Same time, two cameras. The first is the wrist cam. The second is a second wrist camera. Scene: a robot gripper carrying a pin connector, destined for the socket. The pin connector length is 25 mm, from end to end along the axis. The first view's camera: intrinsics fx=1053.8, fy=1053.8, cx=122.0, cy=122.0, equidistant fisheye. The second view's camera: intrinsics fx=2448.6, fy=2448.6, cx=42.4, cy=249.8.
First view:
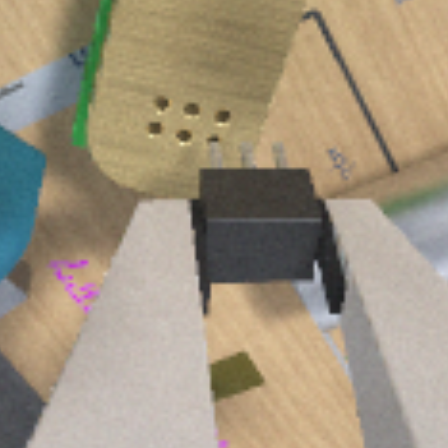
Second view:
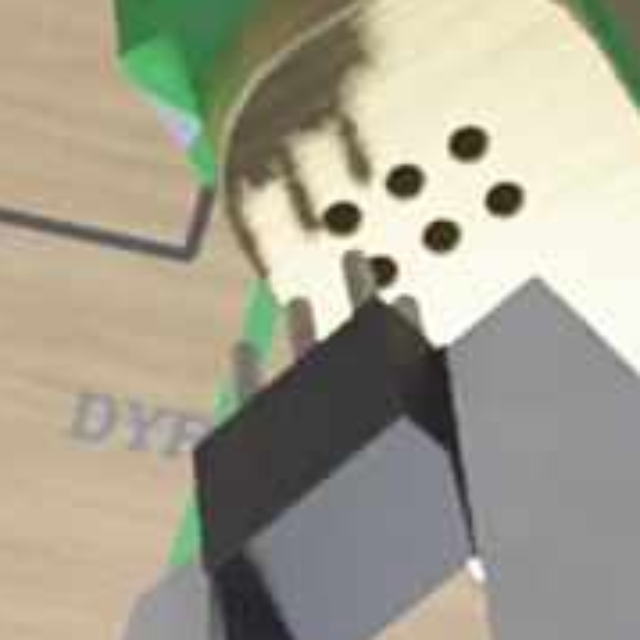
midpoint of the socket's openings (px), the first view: (188, 124)
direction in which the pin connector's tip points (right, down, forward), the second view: [0.00, -0.50, 0.87]

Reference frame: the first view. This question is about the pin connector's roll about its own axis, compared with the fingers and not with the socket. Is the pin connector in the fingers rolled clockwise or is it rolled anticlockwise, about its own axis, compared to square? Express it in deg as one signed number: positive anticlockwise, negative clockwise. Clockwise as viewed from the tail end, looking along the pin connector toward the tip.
0.0
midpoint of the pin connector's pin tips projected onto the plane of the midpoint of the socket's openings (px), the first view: (242, 134)

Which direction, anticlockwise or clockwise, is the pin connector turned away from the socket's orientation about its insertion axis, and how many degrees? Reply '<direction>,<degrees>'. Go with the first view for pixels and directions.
anticlockwise,12.6
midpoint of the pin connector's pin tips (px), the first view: (244, 160)
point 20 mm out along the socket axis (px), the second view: (470, 345)

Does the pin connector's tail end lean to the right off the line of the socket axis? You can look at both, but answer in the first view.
yes

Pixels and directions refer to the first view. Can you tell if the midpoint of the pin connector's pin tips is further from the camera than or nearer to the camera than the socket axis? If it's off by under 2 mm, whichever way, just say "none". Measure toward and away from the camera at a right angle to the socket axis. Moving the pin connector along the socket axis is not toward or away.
further

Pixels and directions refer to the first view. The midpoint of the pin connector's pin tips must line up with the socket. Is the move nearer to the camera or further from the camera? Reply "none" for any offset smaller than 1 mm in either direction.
nearer
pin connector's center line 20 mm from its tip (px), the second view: (357, 501)
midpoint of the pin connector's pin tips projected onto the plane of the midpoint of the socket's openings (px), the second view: (312, 279)
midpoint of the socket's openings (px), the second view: (423, 210)
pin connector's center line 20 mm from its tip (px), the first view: (258, 233)

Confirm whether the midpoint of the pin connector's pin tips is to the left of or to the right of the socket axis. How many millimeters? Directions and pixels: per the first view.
right, 8.9 mm

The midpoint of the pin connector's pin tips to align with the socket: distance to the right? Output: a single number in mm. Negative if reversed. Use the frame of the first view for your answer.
-8.9
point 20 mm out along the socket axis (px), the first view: (188, 195)

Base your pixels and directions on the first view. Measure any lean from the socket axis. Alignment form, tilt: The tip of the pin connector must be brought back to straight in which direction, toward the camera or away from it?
The tip must be brought back 2.2° toward the camera.
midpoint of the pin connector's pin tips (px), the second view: (324, 329)
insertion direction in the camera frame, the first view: [0.05, -0.53, 0.84]

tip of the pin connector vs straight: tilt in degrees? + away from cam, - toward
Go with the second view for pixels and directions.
-3.6°

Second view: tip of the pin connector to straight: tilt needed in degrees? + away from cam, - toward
+3.6°
